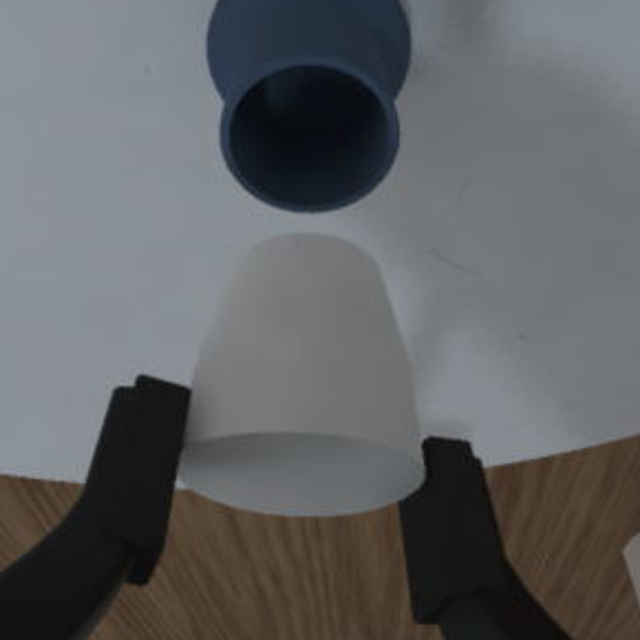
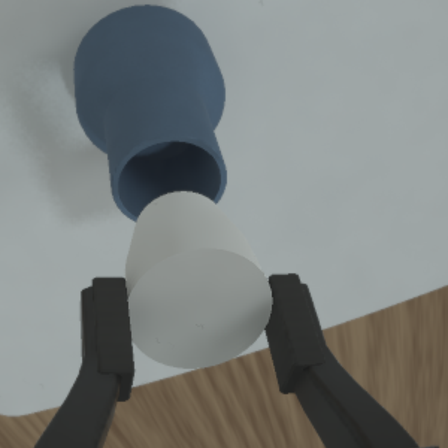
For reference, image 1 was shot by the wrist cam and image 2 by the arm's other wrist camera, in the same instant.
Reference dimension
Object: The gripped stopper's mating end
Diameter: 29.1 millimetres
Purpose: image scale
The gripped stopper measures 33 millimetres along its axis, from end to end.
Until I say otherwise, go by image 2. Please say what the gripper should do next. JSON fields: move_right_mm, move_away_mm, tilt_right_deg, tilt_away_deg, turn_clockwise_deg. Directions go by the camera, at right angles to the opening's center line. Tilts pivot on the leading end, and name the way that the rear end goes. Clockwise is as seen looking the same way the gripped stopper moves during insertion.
{"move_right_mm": 0.0, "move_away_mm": 8.7, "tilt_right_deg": -1, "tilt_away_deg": 12, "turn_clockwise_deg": 0}
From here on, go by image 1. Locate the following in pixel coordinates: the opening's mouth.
(309, 139)
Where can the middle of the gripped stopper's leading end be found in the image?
(307, 281)
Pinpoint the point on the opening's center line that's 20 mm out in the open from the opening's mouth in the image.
(310, 198)
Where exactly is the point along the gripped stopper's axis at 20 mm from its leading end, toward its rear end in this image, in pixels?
(302, 395)
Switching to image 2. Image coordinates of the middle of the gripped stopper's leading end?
(180, 232)
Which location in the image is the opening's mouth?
(169, 184)
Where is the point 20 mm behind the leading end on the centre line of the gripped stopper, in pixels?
(191, 278)
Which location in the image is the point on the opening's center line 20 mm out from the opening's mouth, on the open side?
(179, 230)
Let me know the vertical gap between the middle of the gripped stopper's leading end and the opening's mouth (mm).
30.2
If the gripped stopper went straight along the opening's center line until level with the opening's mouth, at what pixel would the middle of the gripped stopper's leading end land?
(164, 160)
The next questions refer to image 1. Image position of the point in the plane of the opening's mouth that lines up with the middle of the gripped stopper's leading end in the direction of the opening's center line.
(307, 179)
